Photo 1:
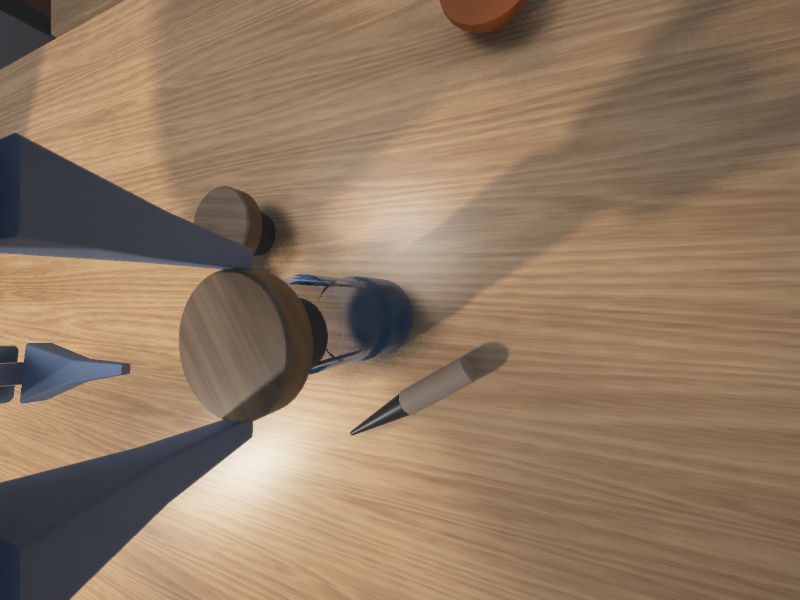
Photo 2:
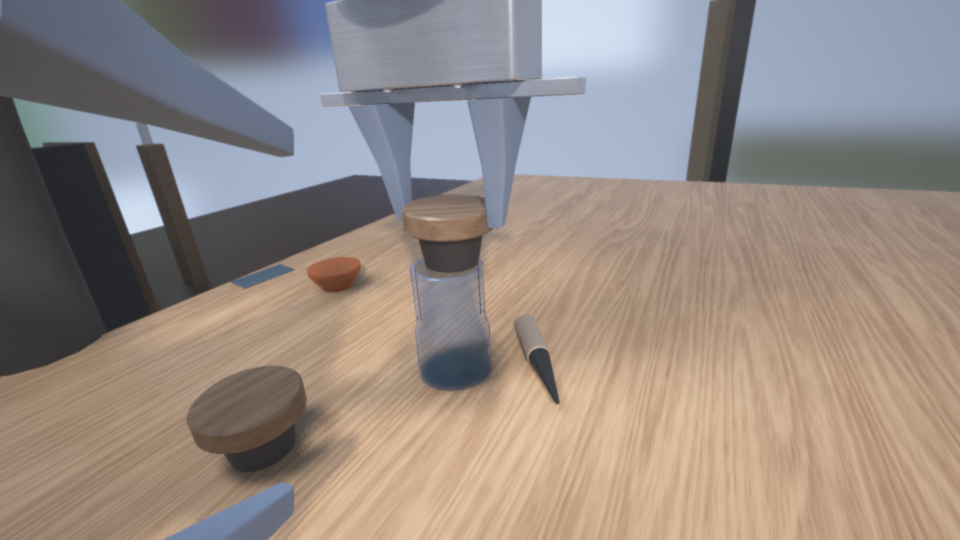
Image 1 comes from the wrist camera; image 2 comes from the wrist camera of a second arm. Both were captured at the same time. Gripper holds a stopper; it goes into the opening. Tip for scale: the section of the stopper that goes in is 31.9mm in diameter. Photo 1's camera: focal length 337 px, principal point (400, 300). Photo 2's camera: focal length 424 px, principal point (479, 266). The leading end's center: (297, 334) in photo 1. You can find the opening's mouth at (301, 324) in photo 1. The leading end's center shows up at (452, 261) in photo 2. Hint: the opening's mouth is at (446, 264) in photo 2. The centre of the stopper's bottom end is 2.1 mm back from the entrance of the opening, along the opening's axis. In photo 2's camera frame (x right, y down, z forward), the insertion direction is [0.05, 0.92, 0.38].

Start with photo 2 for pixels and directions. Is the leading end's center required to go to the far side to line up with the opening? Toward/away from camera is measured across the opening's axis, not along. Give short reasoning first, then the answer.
Photo 2: leading end at (452, 261), opening at (446, 264)
Photo 1: leading end at (297, 334), opening at (301, 324)
Let g be the gap along the axis, d the offset away from photo 2's camera, and s the offset to the right in photo 2
s ≈ 3.0 mm
In photo 2 it looks 1.2 mm out along the axis: 0.93 g + 0.37 d = 1.2
In photo 1 it looks 1.7 mm out along the axis: 0.64 g - 0.69 d - 0.34 s = 1.7
Solving: g = 2.1 mm, d = -2.0 mm
So: Yes
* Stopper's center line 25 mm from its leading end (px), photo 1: (240, 344)
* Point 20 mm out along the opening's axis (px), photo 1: (258, 328)
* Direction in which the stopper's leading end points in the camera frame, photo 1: [0.40, -0.02, 0.92]
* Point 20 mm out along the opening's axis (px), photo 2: (443, 227)
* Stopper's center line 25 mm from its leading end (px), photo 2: (449, 213)
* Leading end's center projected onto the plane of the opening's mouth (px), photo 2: (452, 265)
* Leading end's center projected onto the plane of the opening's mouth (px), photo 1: (300, 334)
